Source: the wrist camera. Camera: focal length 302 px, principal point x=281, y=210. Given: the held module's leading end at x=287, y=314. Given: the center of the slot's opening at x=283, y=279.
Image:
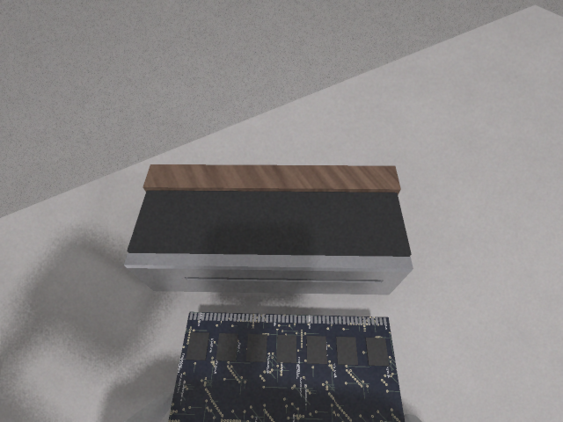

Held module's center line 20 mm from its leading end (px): x=287, y=358
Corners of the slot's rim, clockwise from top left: x=186, y=277, x=381, y=280, x=379, y=282, x=188, y=279
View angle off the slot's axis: 70°
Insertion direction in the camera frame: [0.02, -0.84, 0.54]
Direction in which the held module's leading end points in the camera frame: [0.03, -0.84, 0.54]
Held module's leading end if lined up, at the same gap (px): x=282, y=312
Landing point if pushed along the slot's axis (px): x=288, y=282
